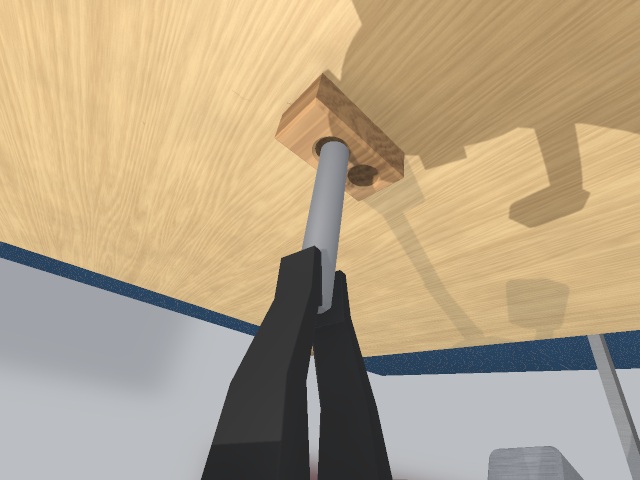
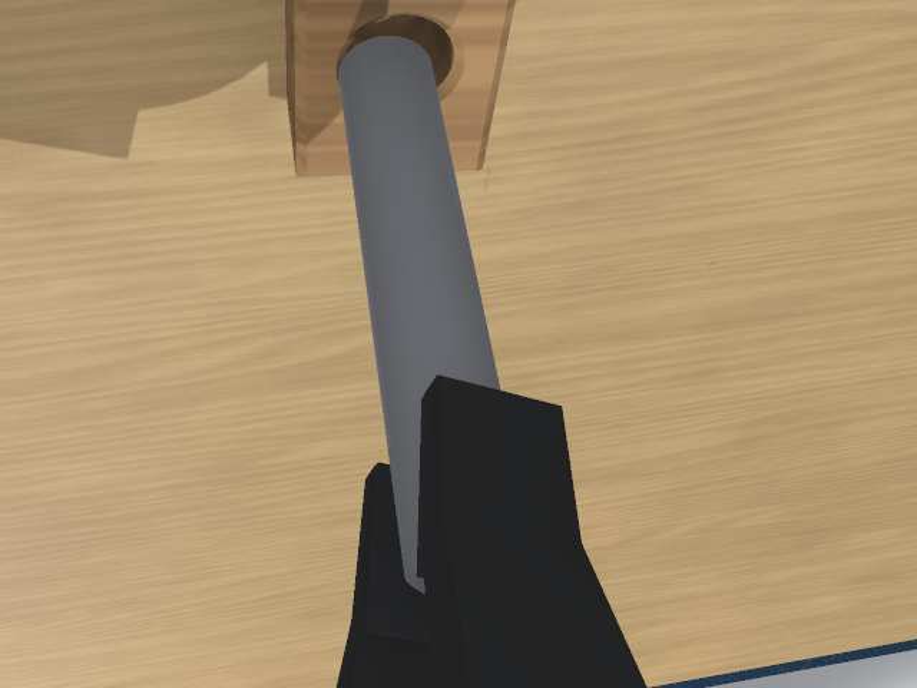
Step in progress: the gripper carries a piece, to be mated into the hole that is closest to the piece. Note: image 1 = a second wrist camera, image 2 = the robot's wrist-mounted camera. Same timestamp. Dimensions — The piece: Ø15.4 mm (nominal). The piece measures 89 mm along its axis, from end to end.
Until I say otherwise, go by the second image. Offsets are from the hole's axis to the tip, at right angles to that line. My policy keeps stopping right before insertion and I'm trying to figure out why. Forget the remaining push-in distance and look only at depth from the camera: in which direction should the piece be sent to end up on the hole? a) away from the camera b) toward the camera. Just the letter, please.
a
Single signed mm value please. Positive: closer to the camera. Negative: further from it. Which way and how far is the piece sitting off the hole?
1.1
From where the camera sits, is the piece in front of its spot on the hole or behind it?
in front
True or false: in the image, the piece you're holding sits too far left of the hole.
True
